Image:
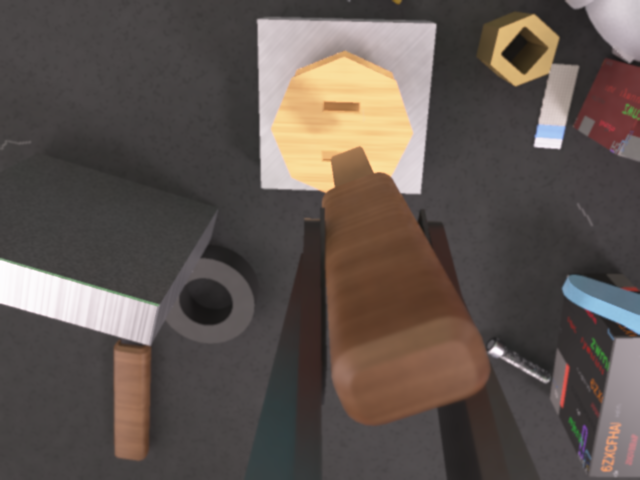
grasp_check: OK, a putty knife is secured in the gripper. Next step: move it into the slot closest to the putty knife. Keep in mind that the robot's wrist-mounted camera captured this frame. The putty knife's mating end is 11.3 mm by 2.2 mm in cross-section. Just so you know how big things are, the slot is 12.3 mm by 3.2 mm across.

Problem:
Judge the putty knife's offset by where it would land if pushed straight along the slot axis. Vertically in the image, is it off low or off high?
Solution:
High
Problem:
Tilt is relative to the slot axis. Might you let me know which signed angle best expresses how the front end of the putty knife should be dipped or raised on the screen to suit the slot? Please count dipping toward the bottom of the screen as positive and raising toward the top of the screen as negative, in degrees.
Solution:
-4°
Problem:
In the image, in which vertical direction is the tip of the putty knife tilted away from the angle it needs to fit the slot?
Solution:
Down
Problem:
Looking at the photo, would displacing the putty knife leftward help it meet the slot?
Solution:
Yes
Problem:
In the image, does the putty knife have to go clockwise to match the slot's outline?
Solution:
Yes.
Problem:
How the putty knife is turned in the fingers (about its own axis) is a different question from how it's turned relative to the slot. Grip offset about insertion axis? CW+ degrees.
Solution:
-22°
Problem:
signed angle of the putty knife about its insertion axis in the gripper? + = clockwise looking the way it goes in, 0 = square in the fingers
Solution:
-22°
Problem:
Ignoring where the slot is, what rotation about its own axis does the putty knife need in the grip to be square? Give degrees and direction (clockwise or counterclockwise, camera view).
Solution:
22° clockwise
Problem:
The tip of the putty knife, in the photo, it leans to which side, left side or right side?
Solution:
left
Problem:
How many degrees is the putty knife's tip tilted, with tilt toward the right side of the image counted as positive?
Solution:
-4°
